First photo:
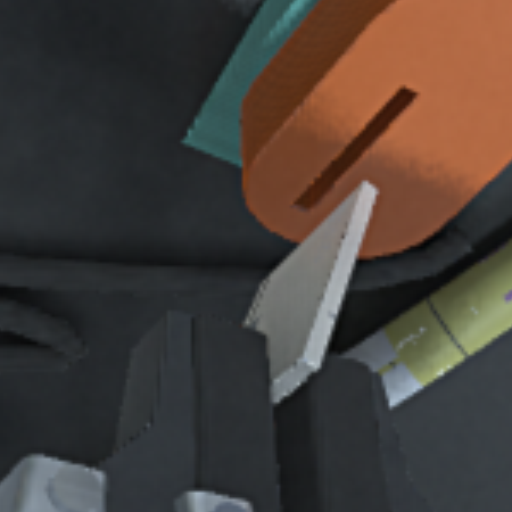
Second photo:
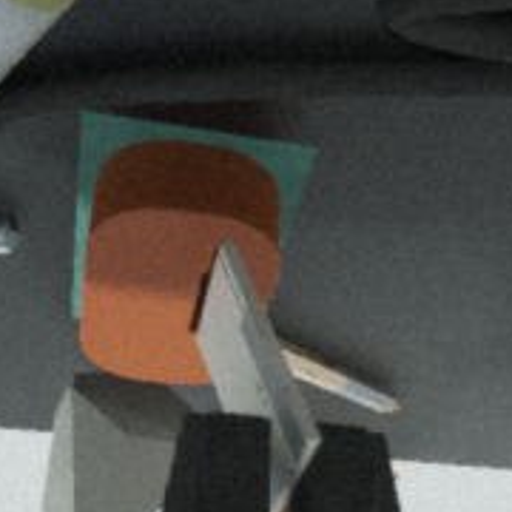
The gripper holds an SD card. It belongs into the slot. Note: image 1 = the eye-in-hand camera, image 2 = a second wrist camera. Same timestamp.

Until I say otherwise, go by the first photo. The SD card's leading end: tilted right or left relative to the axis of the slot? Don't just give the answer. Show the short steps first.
Leading end at [317, 238]
20 mm back along its center line: [277, 341]
If it were straight, that would be at [332, 365]
The difference has a component of 50.4 px left
At about 8.57 px/mm, that's 50.4 / 8.57 = 5.9 mm
Its tail end leans asin(5.9 / 20) = 17° that way, so its leading end points right
Answer: Right
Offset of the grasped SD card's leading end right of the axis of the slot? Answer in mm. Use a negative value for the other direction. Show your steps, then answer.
Leading end at [317, 238], slot at [353, 153]
Gap along the axis ≈ 7.0 mm
Pushed straight in, it lands at [312, 198]
Its miss has a component of 46.7 px left
Scale that way ≈ 7.58 px/mm
Offset = 46.7 / 7.58 = 6.2 mm
Answer: -6.2
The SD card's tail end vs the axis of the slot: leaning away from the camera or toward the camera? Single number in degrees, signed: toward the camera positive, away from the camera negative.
13
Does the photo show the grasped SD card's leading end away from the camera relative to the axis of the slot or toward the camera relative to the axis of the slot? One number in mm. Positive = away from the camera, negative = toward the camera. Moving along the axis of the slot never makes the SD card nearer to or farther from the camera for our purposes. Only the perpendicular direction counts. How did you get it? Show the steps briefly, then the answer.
The first photo: leading end at [317, 238], slot at [353, 153]
The second photo: leading end at [213, 292], slot at [206, 293]
Let g be the gap along the axis, d the offset away from the first photo's camera, and s the offset to the right in the first photo
s ≈ -6.2 mm
In the first photo it looks 10.2 mm out along the axis: 0.72 g + 0.69 d + 0.02 s = 10.2
In the second photo it looks -0.1 mm out along the axis: 0.81 g - 0.49 d + 0.32 s = -0.1
Solving: g = 7.0 mm, d = 7.7 mm
Answer: 7.7
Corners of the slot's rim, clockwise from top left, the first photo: [402, 88], [419, 96], [309, 212], [293, 205]
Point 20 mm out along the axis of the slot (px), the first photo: [373, 274]
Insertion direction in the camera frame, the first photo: [-0.10, -0.60, 0.79]
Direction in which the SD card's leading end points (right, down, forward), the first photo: [0.21, -0.43, 0.88]
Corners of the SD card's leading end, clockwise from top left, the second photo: [219, 243], [233, 240], [207, 335], [195, 338]
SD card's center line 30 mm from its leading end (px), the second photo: [286, 469]
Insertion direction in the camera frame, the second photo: [0.02, -0.84, 0.54]
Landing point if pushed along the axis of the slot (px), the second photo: [215, 256]
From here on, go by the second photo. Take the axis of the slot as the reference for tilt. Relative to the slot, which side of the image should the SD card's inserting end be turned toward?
Right
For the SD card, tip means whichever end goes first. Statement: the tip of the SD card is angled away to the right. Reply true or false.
false
